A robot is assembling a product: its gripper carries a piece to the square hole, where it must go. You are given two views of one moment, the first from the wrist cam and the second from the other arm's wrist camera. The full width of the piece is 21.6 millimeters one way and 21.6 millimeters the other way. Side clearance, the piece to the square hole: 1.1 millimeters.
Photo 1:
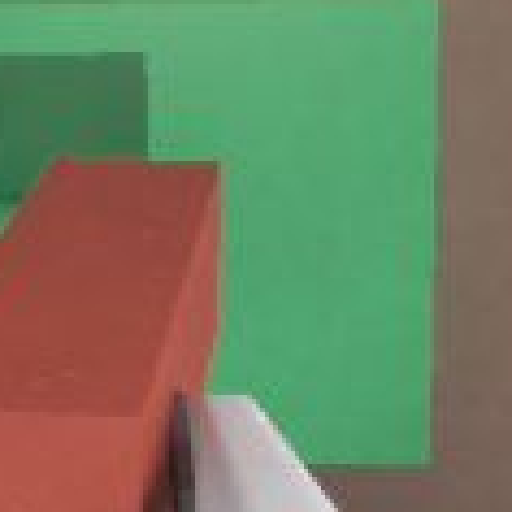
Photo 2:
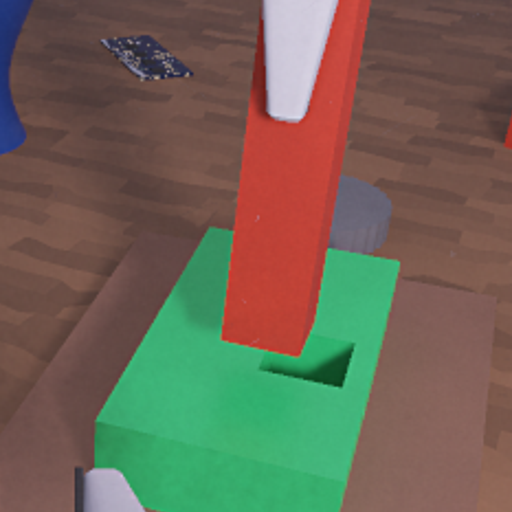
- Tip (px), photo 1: (137, 240)
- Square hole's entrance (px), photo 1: (59, 140)
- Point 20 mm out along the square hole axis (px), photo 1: (48, 173)
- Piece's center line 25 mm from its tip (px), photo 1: (113, 295)
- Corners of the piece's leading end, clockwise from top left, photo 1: (54, 156), (221, 161), (219, 322), (56, 316)
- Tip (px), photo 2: (268, 331)
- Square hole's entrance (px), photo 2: (307, 356)
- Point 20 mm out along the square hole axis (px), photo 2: (317, 297)
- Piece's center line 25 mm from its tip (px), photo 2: (280, 249)
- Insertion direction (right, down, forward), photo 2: [-0.01, 0.82, 0.58]
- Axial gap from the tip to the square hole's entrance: 12.8 mm
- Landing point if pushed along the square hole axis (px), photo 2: (263, 368)
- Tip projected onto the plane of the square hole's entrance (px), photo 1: (140, 216)

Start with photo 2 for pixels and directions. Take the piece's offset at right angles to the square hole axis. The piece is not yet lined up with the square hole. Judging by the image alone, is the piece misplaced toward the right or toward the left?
Toward the left

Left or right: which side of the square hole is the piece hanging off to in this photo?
left

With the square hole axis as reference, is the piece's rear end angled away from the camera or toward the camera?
Away

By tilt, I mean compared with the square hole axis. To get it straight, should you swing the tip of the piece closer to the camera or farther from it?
farther

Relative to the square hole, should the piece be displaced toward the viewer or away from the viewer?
Away from the viewer

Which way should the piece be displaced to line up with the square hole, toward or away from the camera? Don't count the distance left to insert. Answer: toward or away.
away
